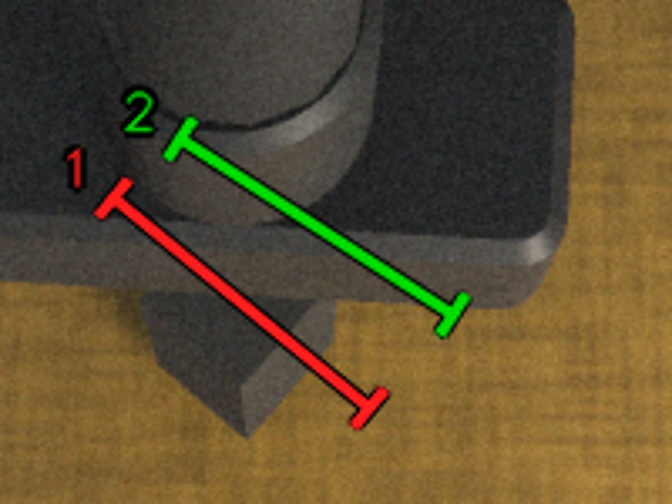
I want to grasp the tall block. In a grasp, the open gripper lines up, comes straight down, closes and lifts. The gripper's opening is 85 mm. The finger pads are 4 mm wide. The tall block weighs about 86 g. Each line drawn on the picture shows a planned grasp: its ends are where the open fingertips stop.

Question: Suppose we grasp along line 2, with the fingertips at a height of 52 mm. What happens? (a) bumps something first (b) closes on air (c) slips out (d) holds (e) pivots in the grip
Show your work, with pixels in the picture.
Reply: Open fingertips: [180, 138] and [452, 314]
Way in: clear.
Between the pads: nothing. They close 7 mm to the side of it.
Answer: b
